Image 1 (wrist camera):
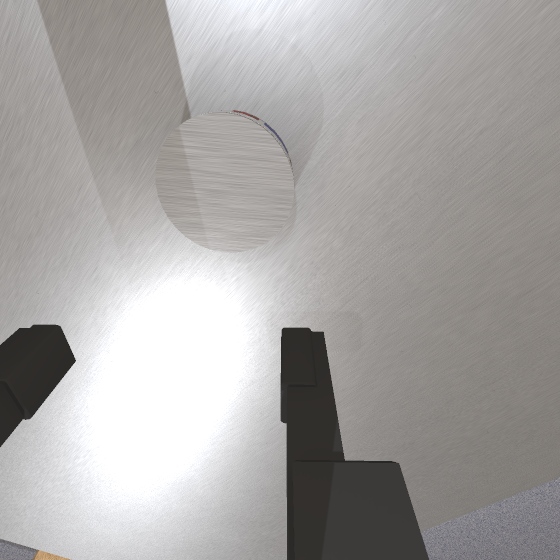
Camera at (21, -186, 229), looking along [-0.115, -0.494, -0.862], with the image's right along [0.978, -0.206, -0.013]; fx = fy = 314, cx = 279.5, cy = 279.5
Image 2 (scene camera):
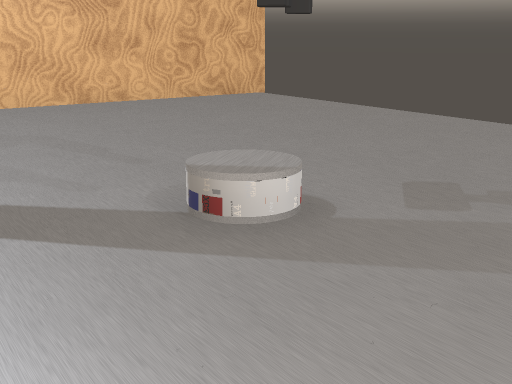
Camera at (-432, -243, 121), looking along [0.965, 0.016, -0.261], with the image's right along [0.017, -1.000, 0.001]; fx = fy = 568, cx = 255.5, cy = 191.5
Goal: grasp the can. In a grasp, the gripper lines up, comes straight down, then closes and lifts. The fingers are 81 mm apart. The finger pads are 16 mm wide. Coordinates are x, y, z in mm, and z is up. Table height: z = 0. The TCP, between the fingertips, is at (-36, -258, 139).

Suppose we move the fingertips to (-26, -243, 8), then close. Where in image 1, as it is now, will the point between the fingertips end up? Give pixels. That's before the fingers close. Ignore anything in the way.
(235, 202)

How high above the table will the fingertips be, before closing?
8 mm

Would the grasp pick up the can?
No

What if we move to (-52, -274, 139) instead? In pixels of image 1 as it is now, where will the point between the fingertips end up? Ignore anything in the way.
(151, 380)

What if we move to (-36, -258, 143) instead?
(172, 351)

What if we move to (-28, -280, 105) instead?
(225, 329)

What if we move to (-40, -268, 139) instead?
(175, 365)

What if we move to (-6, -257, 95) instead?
(259, 273)

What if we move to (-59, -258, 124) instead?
(135, 328)

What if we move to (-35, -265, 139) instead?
(184, 358)

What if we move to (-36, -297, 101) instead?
(223, 350)
